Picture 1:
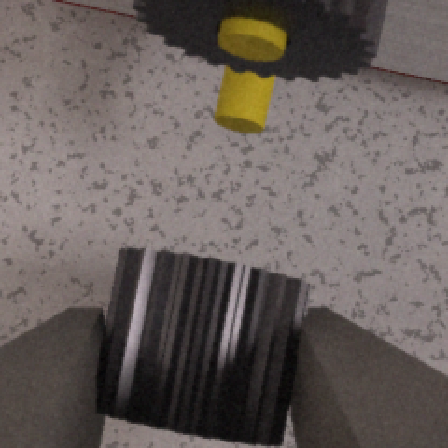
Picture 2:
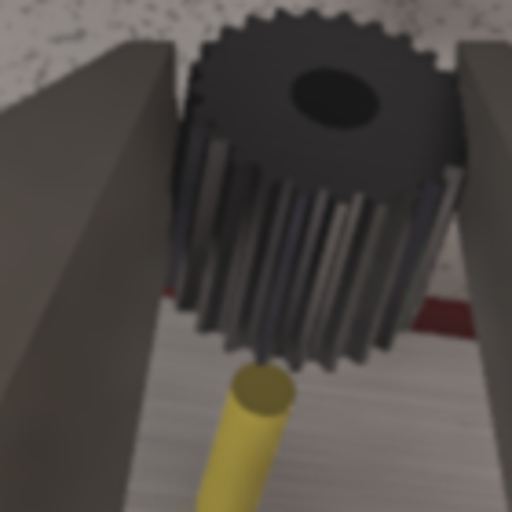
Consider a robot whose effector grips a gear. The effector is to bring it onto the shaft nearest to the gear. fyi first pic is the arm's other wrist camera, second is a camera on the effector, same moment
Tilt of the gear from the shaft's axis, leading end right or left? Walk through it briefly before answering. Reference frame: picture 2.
Leading end at (291, 264)
20 mm back along its center line: (330, 114)
If it were straight, that would be at (336, 119)
The difference has a component of 7.5 px left
At about 11.05 px/mm, that's 7.5 / 11.05 = 0.7 mm
Its tail end leans asin(0.7 / 20) = 2° that way, so its leading end points right
Final answer: right
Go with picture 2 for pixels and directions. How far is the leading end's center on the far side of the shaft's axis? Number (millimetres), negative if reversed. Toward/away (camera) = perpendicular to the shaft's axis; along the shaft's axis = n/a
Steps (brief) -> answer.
Picture 2: leading end at (291, 264), shaft at (263, 388)
Picture 1: leading end at (215, 268), shaft at (238, 124)
Let g be the gap along the axis, d the offset away from picture 2's camera, and s the offset to the right in picture 2
s ≈ -1.1 mm
In picture 2 it looks 12.2 mm out along the axis: 0.61 g + 0.79 d = 12.2
In picture 1 it looks 19.7 mm out along the axis: 0.96 g + 0.27 d - 0.06 s = 19.7
Solving: g = 20.6 mm, d = -0.4 mm
Final answer: -0.4
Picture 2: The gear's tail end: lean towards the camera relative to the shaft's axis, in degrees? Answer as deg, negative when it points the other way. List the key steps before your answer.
Leading end at (291, 264)
20 mm back along its center line: (330, 114)
If it were straight, that would be at (336, 119)
The difference has a component of 3.6 px away from the camera
At about 7.33 px/mm, that's 3.6 / 7.33 = 0.5 mm
Its tail end leans asin(0.5 / 20) = 1° that way, so its leading end points towards the camera
Final answer: -1
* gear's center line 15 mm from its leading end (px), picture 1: (195, 376)
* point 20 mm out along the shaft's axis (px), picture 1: (208, 263)
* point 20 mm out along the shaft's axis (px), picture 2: (302, 268)
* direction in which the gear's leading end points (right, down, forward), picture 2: [-0.19, 0.78, 0.60]
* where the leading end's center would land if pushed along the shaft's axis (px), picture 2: (253, 387)
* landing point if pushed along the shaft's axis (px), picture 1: (246, 126)
